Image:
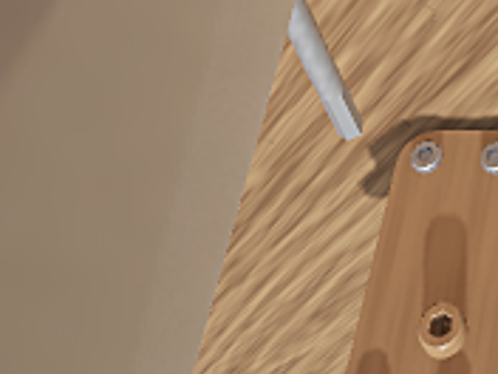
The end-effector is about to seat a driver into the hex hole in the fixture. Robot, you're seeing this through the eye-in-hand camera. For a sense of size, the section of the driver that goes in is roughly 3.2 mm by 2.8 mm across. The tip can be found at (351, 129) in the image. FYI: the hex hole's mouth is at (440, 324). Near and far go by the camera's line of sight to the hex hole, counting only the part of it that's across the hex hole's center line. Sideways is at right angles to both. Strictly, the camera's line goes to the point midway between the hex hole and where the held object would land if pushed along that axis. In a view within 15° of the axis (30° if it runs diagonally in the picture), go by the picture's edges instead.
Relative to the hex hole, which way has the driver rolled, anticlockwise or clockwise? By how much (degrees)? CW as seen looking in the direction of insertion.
Can't tell exactly from this view: somewhere between 24° clockwise and 10° anticlockwise. A closer look or another angle would help.
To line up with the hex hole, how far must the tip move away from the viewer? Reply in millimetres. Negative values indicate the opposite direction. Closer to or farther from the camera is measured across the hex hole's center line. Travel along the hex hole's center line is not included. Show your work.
Tip at (351, 129), hex hole at (440, 324)
Gap along the axis ≈ 58.6 mm
Pushed straight in, it lands at (439, 310)
Its miss has a component of 12.2 px away from the viewer
Scale that way ≈ 5.98 px/mm
Offset = 12.2 / 5.98 = 2.0 mm
Final answer: -2.0
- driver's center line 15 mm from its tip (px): (320, 65)
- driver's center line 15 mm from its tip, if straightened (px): (320, 65)
